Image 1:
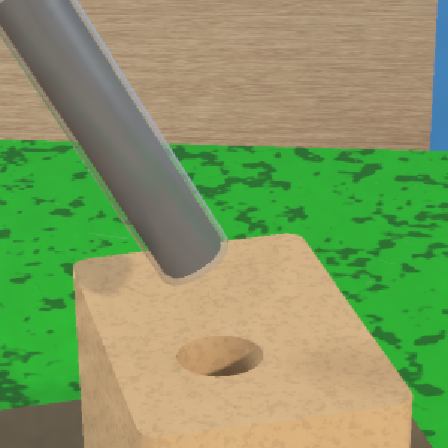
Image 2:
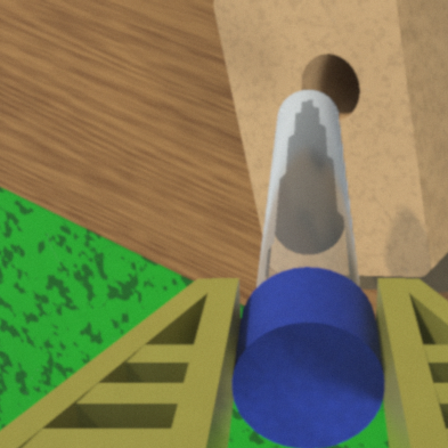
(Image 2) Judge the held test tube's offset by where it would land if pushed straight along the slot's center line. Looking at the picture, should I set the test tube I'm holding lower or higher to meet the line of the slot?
higher
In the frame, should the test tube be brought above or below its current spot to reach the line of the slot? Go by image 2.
Above
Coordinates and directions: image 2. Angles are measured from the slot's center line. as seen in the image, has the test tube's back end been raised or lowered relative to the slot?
it's been lowered.
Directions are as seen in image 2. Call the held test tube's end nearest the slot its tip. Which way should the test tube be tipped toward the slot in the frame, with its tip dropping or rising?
dropping
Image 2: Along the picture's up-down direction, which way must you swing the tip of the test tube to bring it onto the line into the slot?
Downward
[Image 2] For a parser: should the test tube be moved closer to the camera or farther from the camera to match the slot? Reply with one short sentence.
It should be moved farther from the camera.
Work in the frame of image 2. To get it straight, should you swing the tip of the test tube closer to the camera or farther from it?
closer
